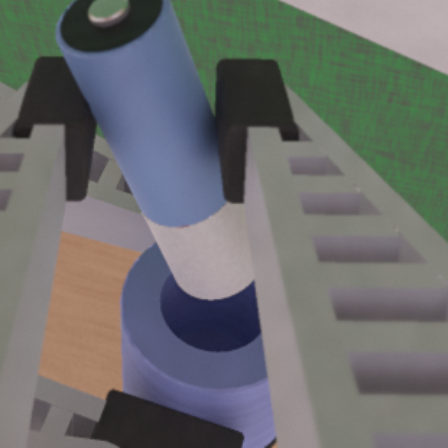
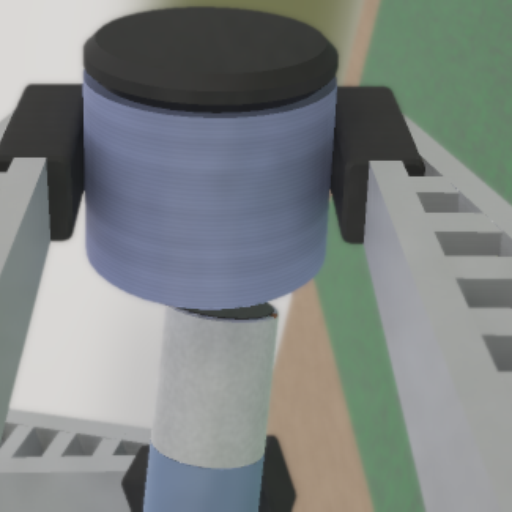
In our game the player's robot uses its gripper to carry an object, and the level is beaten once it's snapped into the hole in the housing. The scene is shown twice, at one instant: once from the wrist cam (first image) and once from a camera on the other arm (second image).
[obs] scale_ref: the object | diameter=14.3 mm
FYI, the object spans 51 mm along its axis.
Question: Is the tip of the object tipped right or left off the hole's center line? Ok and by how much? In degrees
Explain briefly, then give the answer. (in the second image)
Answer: Tip at (222, 303)
20 mm back along its center line: (205, 461)
If it were straight, that would be at (218, 437)
The difference has a component of 12.0 px left
At about 7.81 px/mm, that's 12.0 / 7.81 = 1.5 mm
Its back end leans asin(1.5 / 20) = 4° that way, so its tip points right
=> right, 4°

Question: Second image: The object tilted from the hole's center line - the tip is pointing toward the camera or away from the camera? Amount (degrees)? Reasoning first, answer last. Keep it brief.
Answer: Tip at (222, 303)
20 mm back along its center line: (205, 461)
If it were straight, that would be at (218, 437)
The difference has a component of 31.1 px toward the camera
At about 5.27 px/mm, that's 31.1 / 5.27 = 5.9 mm
Its back end leans asin(5.9 / 20) = 17° that way, so its tip points away from the camera
=> away, 17°
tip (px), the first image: (218, 259)
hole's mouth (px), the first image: (215, 301)
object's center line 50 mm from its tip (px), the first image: (110, 14)
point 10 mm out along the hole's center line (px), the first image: (218, 263)
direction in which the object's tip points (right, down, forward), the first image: [0.29, 0.73, 0.61]
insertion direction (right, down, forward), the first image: [-0.01, 0.76, 0.65]
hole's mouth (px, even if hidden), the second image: (205, 246)
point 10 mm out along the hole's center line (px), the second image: (203, 317)
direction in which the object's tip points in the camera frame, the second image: [0.11, -0.99, -0.01]
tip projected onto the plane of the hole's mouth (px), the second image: (224, 248)
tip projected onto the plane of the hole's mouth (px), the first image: (215, 288)
